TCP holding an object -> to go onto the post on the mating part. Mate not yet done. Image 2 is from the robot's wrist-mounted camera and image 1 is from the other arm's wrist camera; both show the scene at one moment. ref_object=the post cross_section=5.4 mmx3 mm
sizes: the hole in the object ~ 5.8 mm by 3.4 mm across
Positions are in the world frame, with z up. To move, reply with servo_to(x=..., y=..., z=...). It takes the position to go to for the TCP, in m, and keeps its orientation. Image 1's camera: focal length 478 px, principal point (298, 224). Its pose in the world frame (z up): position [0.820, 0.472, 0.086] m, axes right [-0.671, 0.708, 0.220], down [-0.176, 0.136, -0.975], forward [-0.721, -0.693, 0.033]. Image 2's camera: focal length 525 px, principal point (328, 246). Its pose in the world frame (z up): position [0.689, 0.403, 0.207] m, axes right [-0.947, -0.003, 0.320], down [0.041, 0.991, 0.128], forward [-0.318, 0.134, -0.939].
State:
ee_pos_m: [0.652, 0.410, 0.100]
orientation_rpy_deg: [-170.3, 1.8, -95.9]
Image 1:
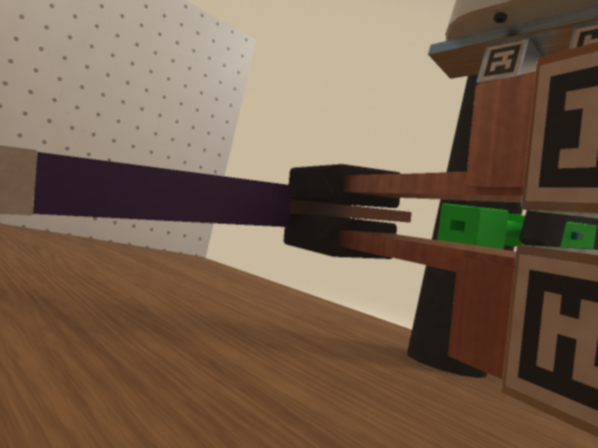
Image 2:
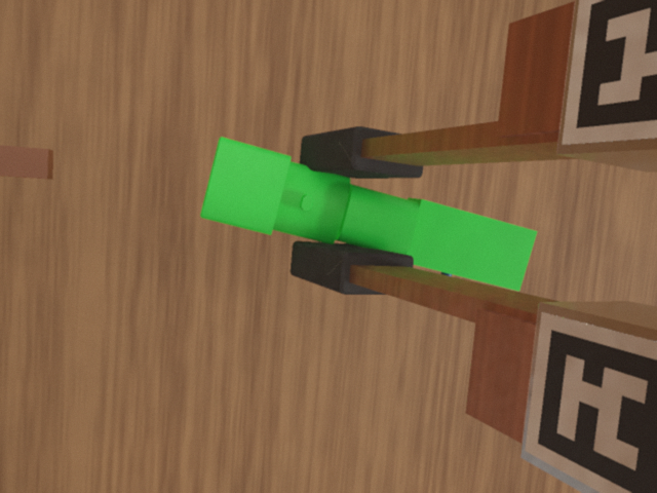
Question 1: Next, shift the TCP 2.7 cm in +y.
servo_to(x=0.652, y=0.437, z=0.100)
